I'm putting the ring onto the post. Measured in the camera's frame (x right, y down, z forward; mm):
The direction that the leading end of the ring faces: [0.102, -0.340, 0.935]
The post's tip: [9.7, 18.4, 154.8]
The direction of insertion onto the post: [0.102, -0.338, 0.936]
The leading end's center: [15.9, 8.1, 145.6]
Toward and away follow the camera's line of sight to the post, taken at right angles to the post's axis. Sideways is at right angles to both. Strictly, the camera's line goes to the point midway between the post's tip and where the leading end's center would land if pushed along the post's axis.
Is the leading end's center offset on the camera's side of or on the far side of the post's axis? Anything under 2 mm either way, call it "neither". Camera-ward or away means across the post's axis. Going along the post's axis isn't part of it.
Camera's side

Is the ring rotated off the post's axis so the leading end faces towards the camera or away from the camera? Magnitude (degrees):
0 deg

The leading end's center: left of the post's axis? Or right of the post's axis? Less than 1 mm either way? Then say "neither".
Right
